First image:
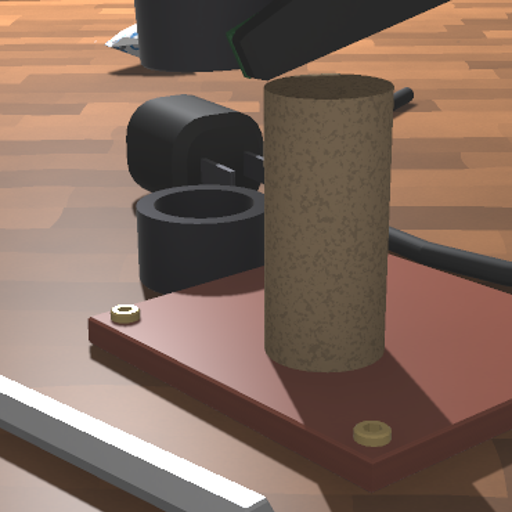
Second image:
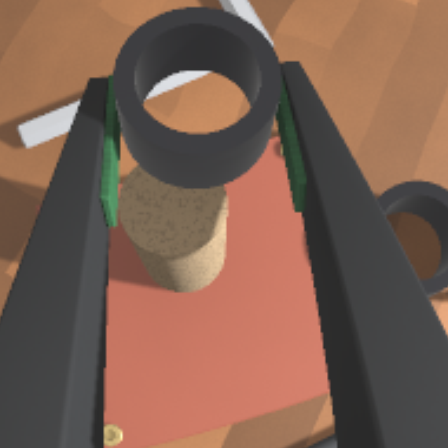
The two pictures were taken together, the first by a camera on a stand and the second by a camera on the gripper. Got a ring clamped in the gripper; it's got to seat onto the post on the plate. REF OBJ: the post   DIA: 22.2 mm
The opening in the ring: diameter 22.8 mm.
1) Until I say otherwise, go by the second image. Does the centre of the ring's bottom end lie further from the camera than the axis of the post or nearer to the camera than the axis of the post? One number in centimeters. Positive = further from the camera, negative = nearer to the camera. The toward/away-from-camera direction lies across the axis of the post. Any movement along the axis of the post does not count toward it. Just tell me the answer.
1.51

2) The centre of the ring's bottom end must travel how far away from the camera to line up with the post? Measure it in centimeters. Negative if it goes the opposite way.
-1.51

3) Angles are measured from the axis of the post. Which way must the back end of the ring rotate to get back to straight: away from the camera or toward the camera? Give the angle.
Toward the camera, 3°

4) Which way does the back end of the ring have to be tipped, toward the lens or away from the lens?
Toward the lens

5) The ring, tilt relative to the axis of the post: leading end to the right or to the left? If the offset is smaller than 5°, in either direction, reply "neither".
neither

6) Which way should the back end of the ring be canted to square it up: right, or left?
It should be canted left.

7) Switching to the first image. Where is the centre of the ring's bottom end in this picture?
(230, 55)

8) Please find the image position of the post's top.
(328, 85)

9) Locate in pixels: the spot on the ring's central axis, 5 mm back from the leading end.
(228, 25)

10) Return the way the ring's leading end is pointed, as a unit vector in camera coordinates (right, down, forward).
[0.09, 0.93, 0.36]

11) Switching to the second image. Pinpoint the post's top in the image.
(172, 202)

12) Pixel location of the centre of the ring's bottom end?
(196, 118)

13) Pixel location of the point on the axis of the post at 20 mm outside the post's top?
(165, 171)

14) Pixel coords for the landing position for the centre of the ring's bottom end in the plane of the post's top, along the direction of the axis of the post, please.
(197, 129)

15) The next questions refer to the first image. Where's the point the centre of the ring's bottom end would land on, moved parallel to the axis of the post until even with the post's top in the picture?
(231, 89)
